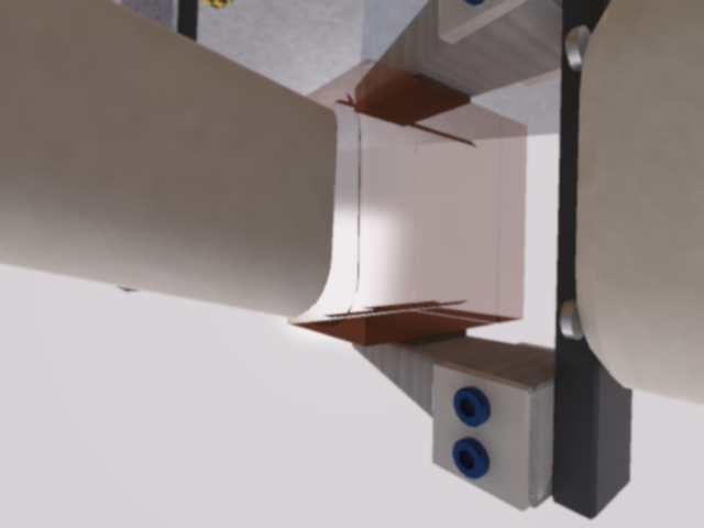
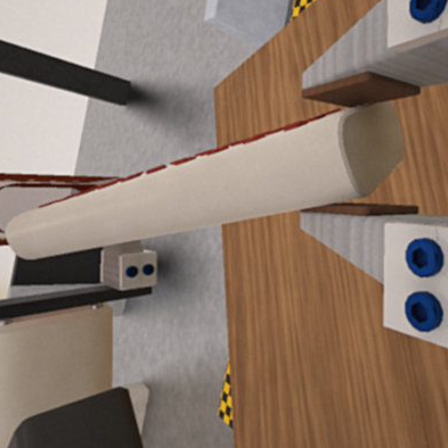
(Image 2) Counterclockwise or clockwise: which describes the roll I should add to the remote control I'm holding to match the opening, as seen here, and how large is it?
Clockwise, 21°.
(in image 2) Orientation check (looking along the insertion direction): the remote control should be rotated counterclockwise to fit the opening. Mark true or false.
False
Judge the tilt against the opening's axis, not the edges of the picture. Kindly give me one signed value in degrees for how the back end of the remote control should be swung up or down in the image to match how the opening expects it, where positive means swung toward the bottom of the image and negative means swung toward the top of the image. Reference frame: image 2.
+9°
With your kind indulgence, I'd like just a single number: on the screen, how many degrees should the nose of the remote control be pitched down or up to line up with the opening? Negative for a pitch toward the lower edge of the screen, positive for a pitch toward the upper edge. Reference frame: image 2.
+9°
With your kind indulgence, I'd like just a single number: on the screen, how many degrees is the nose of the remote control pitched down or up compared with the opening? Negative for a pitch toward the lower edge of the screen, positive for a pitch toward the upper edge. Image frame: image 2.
-9°
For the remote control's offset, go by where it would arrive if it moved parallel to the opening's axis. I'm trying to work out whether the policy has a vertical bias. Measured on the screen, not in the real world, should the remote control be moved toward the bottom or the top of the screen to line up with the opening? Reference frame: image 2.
Top
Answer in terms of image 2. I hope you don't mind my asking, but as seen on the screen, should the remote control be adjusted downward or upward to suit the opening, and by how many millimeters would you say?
Upward, 6.1 mm
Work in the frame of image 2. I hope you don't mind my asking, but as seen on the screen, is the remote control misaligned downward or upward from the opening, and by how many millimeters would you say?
Downward, 6.1 mm
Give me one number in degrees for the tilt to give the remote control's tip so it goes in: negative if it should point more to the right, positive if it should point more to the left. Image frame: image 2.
-14°
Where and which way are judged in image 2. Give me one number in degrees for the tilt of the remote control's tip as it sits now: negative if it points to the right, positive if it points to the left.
+14°
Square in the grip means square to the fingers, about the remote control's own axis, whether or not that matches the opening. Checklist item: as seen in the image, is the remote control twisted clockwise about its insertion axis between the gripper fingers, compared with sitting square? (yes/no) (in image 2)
No
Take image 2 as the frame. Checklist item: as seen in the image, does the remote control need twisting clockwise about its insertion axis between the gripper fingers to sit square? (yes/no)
Yes
